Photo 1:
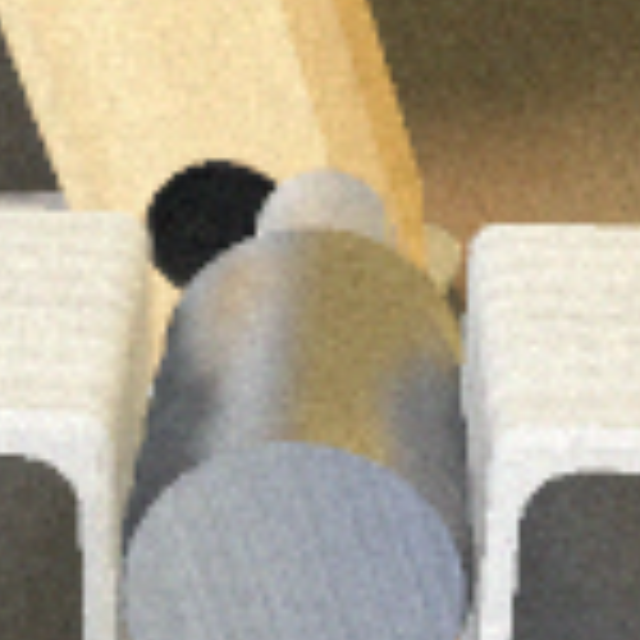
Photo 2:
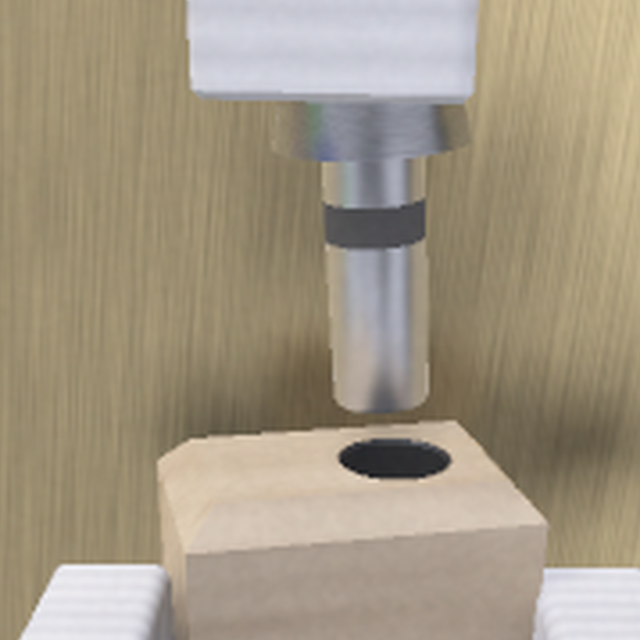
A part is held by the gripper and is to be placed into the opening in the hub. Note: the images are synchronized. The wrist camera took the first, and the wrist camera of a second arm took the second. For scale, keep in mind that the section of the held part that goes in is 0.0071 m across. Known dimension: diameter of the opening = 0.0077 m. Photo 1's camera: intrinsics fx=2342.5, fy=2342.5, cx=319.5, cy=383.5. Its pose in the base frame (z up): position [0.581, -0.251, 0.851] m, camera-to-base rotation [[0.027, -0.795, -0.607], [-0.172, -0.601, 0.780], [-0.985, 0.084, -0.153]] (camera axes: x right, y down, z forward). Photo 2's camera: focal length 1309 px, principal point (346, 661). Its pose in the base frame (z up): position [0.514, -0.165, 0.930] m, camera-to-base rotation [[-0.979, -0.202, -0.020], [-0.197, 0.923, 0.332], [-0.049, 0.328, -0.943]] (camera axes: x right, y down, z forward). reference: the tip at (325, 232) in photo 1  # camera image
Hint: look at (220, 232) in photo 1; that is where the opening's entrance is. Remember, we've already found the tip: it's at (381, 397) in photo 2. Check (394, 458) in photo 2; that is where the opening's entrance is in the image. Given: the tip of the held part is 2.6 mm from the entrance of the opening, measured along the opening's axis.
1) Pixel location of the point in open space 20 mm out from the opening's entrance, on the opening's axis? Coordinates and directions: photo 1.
(198, 409)
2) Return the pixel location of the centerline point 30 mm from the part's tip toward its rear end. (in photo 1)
(302, 490)
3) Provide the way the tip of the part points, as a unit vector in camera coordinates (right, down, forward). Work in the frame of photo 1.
[0.03, -0.41, 0.91]
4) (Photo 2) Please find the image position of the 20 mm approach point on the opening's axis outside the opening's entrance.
(404, 164)
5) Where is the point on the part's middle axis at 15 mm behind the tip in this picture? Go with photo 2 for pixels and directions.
(373, 187)
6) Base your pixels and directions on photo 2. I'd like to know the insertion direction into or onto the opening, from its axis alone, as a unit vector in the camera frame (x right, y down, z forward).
[-0.02, 0.87, 0.50]
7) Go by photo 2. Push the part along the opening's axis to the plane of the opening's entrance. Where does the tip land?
(380, 430)
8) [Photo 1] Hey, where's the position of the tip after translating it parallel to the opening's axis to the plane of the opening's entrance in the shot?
(325, 212)
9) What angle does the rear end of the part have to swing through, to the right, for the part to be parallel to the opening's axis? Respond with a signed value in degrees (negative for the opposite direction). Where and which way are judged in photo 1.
1
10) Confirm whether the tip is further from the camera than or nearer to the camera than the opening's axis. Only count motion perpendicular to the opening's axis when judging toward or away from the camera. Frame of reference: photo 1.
nearer
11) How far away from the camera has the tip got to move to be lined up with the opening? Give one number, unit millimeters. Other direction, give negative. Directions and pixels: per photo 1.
1.6
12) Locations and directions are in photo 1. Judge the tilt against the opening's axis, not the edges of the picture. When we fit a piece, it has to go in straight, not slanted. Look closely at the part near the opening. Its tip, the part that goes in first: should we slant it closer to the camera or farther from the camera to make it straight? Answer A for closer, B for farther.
A
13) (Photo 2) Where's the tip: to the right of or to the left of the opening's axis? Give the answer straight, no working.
left
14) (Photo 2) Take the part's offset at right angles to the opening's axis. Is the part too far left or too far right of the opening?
left
